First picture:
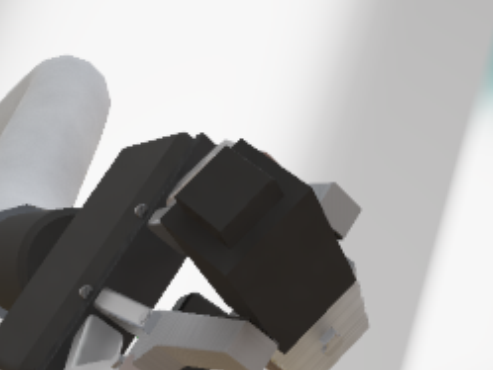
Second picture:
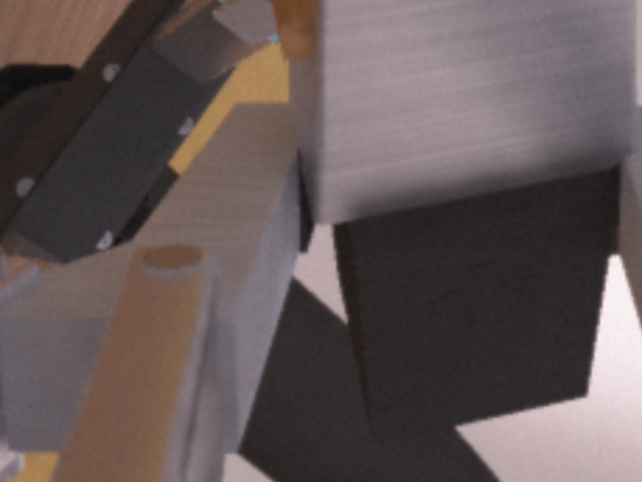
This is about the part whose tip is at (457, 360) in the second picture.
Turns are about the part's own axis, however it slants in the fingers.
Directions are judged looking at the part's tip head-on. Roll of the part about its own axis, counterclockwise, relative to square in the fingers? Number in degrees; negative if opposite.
-14.3
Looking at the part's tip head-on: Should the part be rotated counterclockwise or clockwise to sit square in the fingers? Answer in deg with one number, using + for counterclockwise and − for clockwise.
14.3
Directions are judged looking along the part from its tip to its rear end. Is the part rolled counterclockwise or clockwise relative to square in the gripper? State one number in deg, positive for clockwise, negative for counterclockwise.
14.3
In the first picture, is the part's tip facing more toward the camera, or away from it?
toward
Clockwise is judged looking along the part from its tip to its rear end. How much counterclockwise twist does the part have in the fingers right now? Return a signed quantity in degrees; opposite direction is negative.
-14.3
